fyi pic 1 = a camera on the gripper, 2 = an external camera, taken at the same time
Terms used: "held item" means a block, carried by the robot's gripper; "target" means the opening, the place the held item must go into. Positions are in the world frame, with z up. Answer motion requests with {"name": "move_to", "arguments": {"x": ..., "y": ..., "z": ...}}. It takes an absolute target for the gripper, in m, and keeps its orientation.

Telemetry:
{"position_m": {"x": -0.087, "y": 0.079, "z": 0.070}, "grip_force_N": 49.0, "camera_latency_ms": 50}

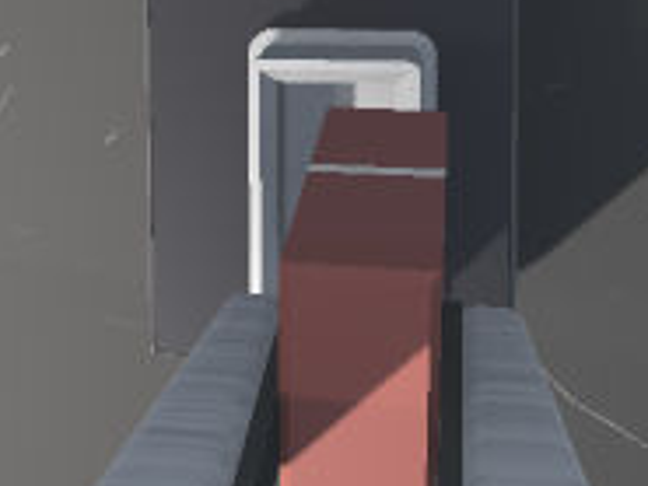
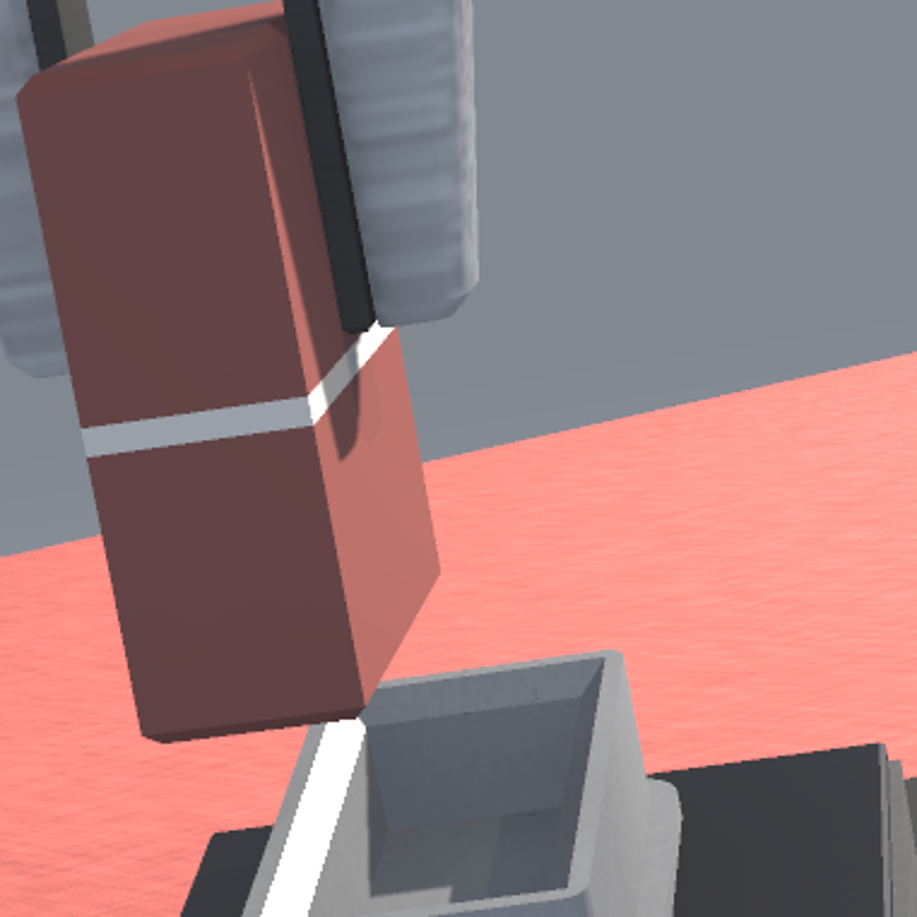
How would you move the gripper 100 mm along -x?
{"name": "move_to", "arguments": {"x": -0.187, "y": 0.079, "z": 0.070}}
